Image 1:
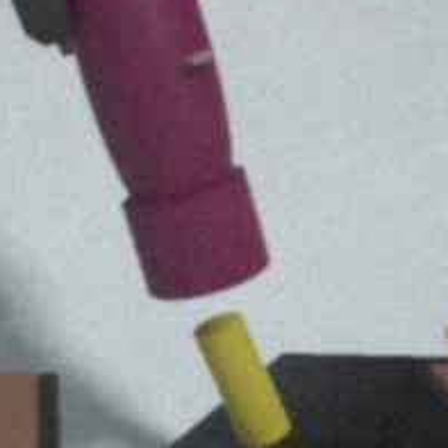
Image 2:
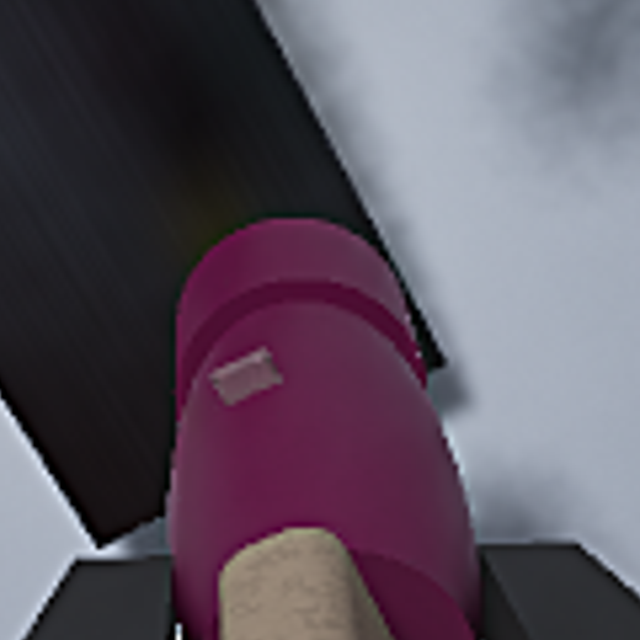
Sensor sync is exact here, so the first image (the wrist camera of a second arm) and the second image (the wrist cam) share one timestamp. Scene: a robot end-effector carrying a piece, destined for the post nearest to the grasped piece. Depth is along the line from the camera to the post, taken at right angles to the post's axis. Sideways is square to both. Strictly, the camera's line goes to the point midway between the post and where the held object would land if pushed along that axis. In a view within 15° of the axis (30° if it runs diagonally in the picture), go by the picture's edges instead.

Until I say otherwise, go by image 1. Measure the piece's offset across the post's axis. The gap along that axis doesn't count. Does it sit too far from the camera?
No.

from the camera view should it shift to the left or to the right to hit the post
to the left

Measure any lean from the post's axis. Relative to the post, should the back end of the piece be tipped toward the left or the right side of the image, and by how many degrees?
Toward the left side, 7 degrees

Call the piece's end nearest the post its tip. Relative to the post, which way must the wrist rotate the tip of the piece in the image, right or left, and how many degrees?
Right, 7 degrees
